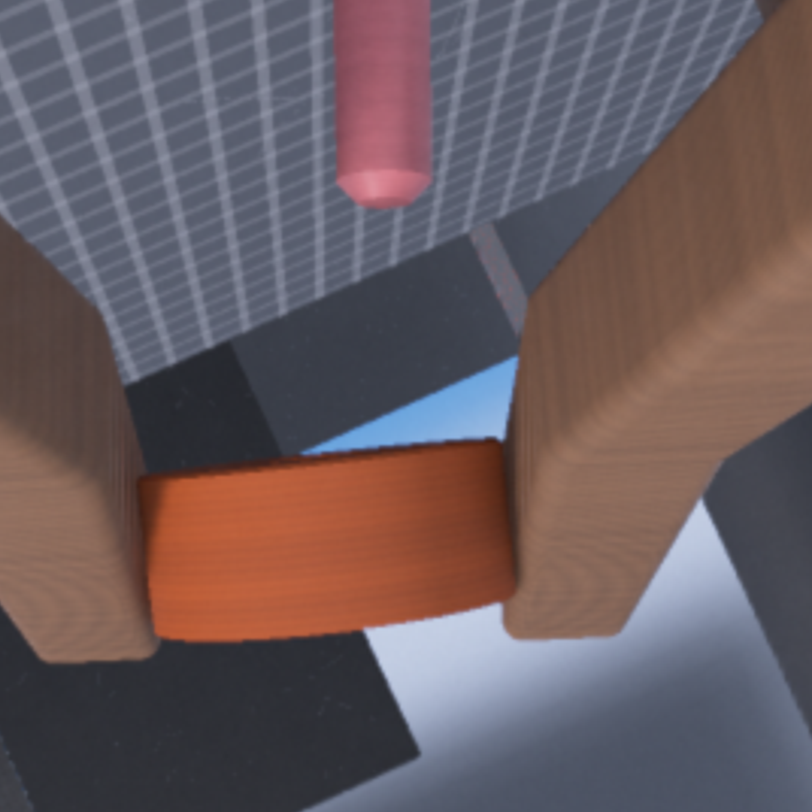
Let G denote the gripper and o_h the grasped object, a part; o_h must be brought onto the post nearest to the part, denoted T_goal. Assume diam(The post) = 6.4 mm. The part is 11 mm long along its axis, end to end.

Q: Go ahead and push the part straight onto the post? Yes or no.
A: No. Swing the part's back end 5° left and 5° toward the camera, pivoting on its leading end. Shift the part 4.8 mm right and 1.5 mm toward the camera. Then slide it straight on.
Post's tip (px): [384, 202]
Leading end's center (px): [318, 456]
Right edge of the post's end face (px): [411, 202]
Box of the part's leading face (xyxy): [134, 436, 500, 477]
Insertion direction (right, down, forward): [-0.02, -1.00, -0.08]
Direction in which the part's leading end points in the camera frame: [-0.11, -0.98, -0.17]
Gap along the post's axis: 16.5 mm
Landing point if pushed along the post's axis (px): [313, 208]
